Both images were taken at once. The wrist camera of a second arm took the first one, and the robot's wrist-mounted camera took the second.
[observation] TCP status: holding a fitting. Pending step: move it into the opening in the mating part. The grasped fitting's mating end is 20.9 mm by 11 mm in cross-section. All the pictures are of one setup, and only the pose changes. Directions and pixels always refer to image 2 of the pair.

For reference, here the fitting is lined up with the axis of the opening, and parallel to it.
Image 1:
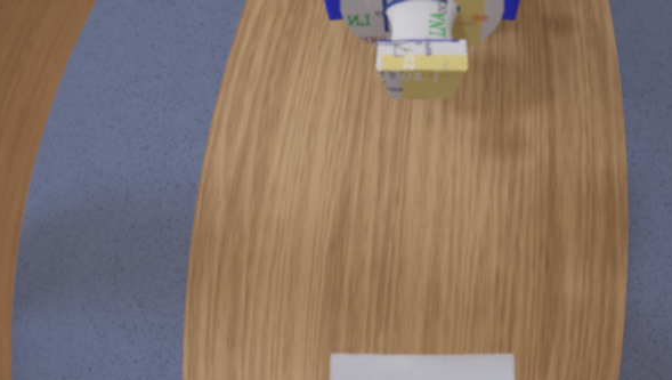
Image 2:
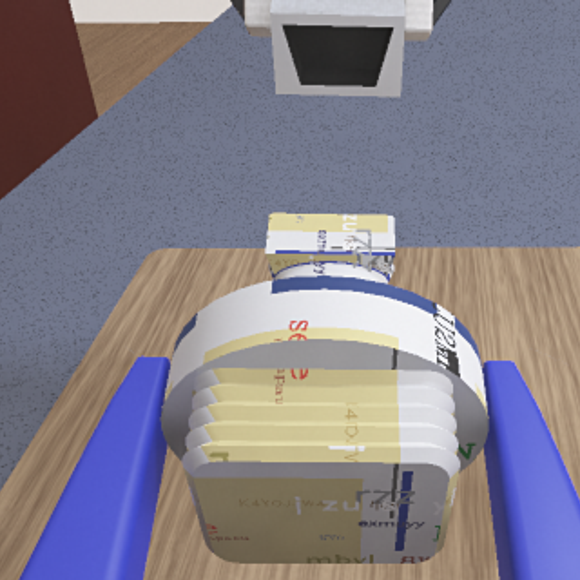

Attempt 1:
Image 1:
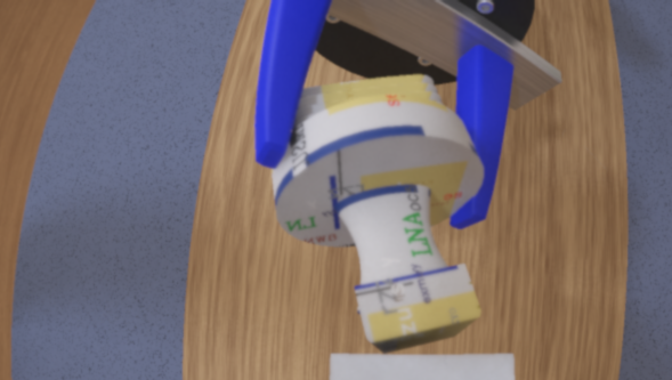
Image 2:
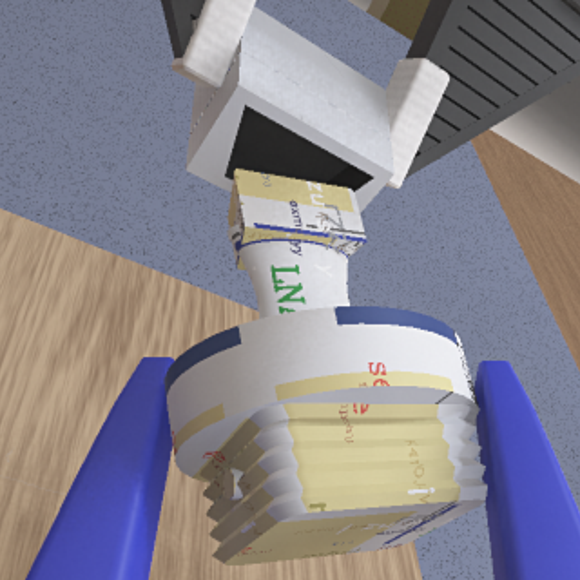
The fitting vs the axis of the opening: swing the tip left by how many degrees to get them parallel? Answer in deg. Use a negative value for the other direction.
-11

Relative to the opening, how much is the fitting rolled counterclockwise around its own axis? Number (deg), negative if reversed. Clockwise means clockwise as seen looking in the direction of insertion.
8
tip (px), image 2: (282, 199)
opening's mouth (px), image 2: (291, 172)
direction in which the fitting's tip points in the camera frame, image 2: [-0.22, -0.92, 0.31]

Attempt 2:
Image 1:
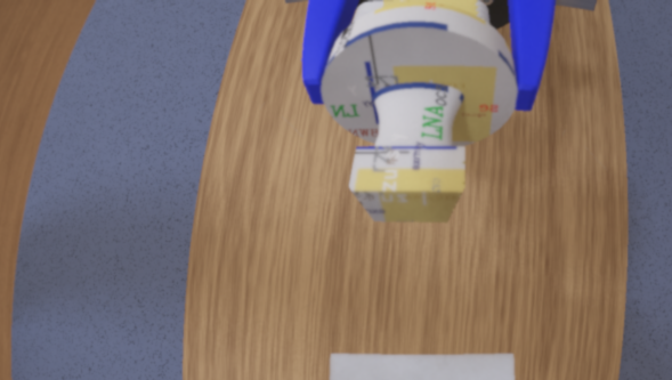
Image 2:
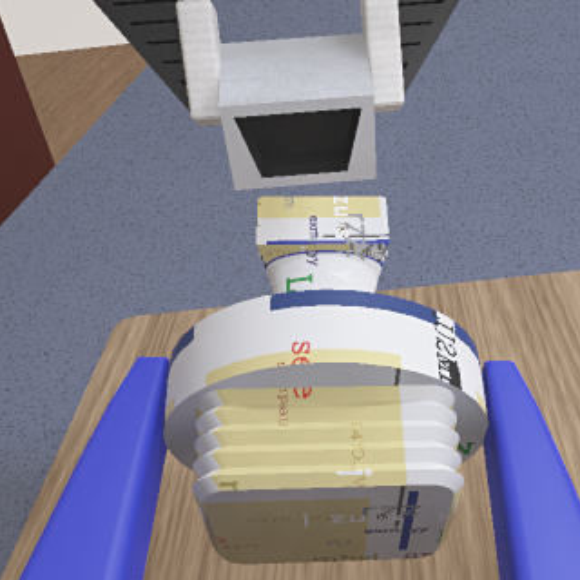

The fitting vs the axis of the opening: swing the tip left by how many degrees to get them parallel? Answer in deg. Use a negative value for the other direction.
3

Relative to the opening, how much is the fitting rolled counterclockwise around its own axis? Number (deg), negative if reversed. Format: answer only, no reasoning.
-3
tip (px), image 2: (322, 219)
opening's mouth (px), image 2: (301, 144)
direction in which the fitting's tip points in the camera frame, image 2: [-0.05, -0.87, 0.49]

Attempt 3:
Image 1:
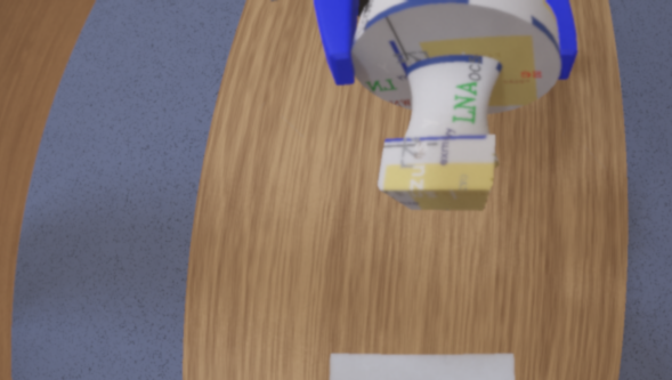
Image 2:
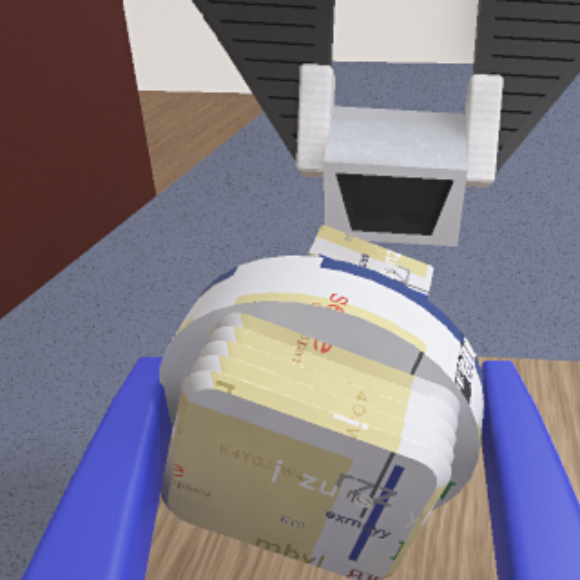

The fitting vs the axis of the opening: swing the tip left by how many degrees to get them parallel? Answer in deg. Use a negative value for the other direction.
6

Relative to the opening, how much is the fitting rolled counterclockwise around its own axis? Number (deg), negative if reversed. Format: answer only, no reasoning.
-16
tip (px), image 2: (369, 269)
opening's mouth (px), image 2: (393, 205)
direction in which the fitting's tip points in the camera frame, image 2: [0.16, -0.66, 0.73]

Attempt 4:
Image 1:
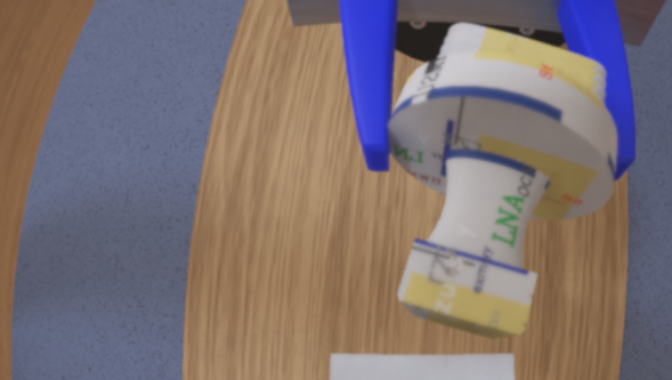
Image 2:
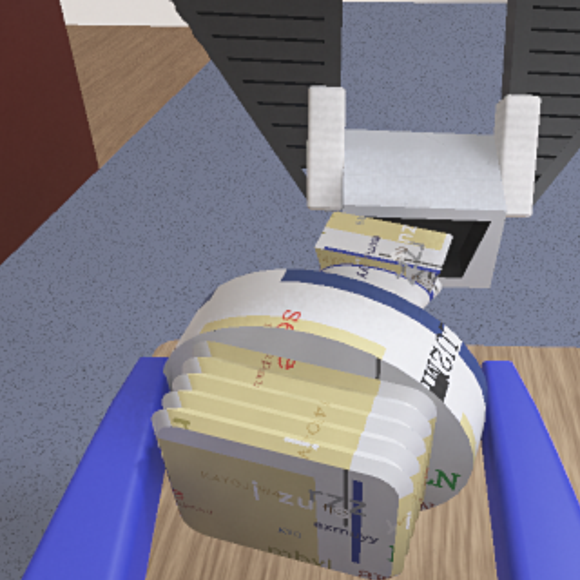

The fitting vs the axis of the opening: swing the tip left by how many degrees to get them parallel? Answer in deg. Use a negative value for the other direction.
16

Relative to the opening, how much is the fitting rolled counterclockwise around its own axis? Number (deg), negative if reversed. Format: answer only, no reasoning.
1
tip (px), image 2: (391, 247)
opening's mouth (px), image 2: (420, 248)
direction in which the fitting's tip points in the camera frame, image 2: [0.27, -0.75, 0.60]
